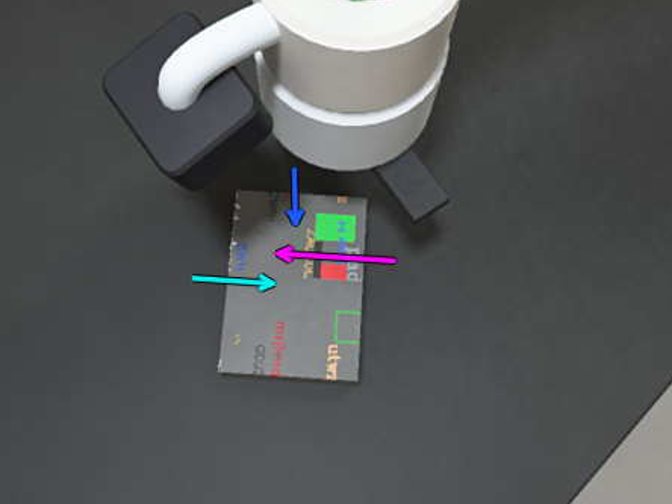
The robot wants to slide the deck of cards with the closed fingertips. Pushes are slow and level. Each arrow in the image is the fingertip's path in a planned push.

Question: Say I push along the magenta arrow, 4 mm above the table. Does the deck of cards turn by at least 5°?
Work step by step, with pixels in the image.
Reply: The push goes from [394, 260] to [278, 253].
In the image, it goes mostly left.
The center of mass is at [295, 287].
The push's line passes above the center of mass.
Pushing left, above the center of mass, turns it counterclockwise.
Answer: Yes
